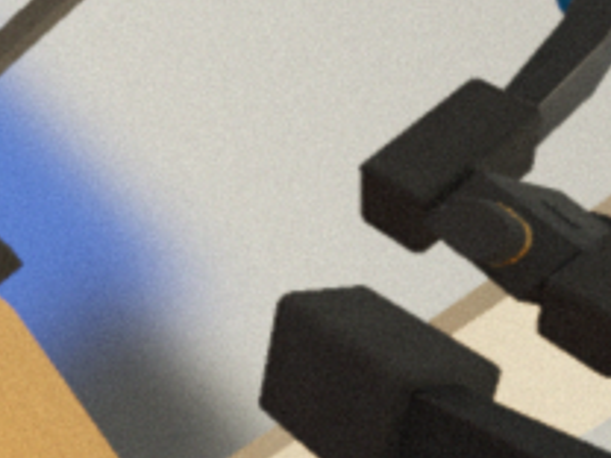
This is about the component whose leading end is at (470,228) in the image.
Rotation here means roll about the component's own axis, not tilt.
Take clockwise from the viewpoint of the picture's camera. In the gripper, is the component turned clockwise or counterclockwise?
Clockwise

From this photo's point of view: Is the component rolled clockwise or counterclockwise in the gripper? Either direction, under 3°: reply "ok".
Clockwise

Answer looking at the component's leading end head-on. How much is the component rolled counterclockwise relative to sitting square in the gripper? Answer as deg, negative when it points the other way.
-8
